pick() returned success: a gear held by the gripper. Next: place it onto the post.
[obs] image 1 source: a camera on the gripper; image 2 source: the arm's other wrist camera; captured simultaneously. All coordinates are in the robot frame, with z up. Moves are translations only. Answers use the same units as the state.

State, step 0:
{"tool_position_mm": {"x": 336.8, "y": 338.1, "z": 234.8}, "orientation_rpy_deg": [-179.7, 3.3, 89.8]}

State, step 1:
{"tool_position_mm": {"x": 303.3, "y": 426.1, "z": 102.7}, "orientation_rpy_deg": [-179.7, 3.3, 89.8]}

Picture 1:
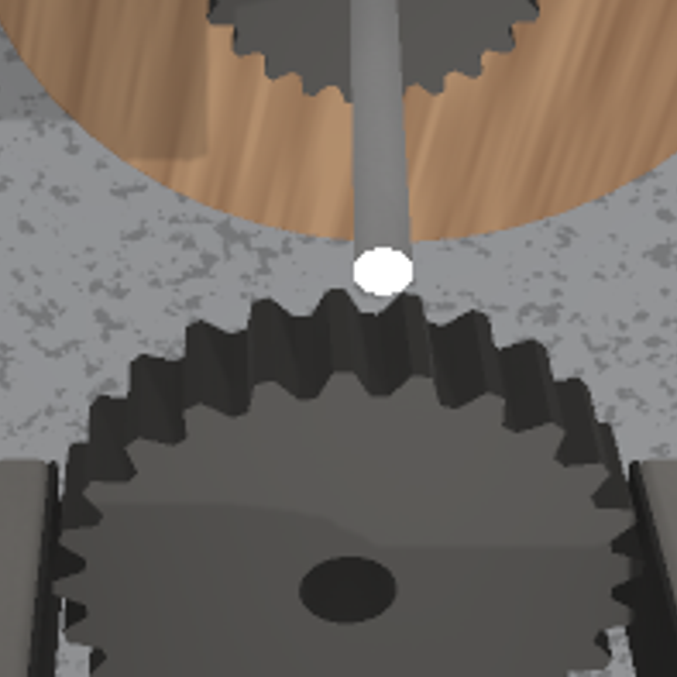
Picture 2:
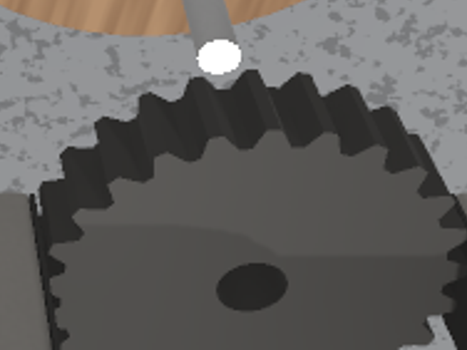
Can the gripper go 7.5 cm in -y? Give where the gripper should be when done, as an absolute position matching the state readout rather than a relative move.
{"x": 303.3, "y": 351.1, "z": 102.7}
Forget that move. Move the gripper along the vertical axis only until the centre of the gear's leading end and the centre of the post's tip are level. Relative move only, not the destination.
{"x": 0.0, "y": 0.0, "z": -27.1}
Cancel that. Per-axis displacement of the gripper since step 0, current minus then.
{"x": -33.5, "y": 88.0, "z": -132.1}
